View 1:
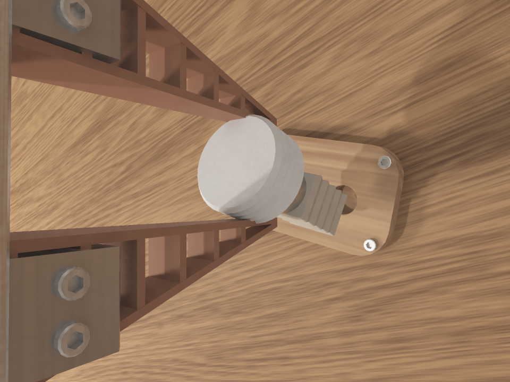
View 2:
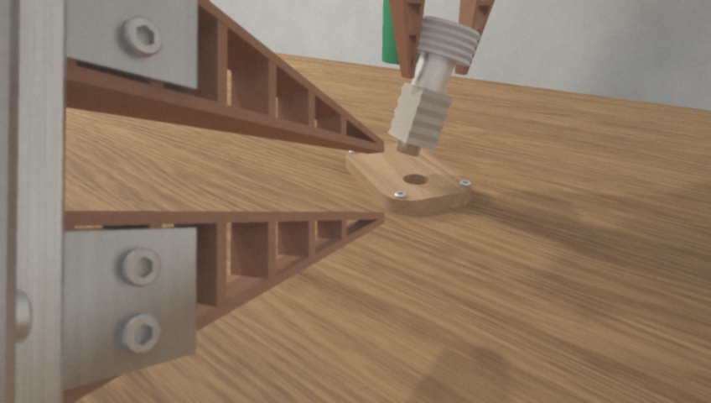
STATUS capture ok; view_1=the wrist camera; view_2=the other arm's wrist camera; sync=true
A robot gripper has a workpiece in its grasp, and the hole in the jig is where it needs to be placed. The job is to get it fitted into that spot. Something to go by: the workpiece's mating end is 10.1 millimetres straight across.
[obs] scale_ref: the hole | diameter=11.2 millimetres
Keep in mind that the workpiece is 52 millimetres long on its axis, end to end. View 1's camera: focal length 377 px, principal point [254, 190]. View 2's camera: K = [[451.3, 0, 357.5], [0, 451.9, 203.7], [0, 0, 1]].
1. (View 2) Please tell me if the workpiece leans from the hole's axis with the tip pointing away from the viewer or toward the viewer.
toward

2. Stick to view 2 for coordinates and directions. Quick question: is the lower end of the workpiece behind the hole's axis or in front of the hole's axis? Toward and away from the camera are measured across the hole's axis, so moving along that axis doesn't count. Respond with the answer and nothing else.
in front

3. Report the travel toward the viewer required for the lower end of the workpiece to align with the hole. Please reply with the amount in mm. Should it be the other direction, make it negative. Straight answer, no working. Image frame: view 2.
-1.0

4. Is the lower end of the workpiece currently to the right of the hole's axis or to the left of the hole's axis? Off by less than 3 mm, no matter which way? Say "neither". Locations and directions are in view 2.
left

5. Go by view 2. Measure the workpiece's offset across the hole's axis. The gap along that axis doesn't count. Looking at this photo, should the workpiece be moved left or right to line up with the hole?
It should be moved right.

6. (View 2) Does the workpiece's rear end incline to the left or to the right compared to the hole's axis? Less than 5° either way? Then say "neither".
right

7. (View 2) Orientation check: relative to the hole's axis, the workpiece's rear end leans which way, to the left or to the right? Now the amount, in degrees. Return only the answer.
right, 15°

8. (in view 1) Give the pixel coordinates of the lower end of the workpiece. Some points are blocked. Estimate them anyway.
[323, 213]

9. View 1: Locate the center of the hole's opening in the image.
[342, 199]

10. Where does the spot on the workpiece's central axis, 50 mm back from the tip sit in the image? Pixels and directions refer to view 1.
[239, 164]

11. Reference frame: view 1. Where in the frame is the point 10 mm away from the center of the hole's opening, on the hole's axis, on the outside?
[331, 201]

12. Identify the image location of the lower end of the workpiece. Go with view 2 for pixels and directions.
[407, 153]

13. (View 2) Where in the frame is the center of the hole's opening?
[416, 179]

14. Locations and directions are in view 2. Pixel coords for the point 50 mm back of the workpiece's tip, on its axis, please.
[446, 31]

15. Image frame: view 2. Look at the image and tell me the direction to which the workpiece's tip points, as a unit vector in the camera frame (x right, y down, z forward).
[-0.28, 0.92, 0.27]

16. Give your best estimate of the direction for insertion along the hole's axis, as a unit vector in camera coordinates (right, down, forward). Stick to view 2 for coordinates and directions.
[0.00, 0.89, 0.45]

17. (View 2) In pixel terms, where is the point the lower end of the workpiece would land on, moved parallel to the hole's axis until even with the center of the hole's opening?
[405, 179]

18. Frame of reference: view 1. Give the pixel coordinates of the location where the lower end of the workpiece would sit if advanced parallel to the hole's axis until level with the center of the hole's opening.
[338, 210]

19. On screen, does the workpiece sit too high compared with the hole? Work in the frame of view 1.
No

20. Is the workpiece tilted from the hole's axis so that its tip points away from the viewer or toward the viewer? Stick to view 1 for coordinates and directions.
away

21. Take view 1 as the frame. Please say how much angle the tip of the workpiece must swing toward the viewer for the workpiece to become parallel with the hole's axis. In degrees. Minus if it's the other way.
+4
